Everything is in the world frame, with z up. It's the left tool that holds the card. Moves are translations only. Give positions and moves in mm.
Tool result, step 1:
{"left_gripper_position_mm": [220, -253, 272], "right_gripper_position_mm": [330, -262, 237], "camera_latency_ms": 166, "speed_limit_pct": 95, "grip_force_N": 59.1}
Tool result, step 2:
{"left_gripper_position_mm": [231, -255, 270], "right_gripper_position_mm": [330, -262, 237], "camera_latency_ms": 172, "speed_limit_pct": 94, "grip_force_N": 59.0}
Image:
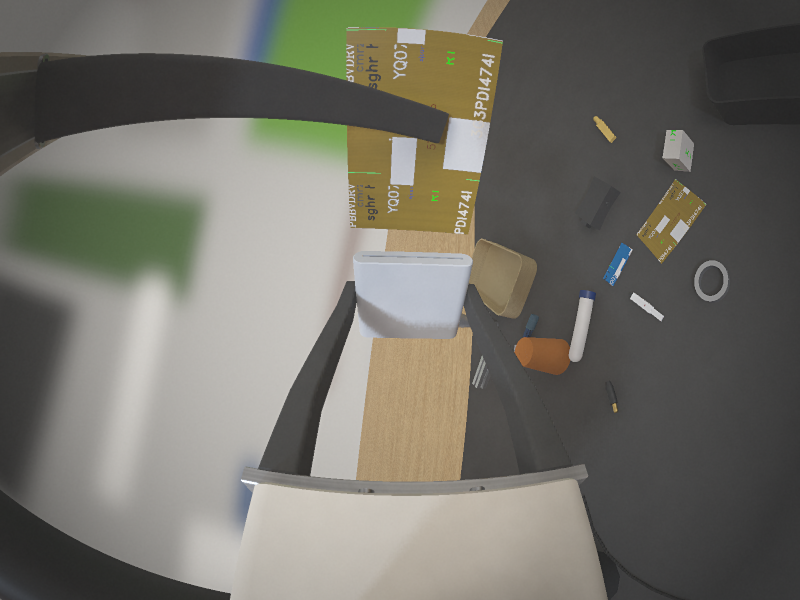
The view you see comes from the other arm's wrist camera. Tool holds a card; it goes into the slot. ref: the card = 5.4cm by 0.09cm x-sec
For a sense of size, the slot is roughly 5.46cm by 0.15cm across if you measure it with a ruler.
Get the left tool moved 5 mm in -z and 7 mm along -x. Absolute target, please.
[224, -255, 265]
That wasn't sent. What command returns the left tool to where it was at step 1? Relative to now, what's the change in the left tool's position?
[-11, 2, 2]
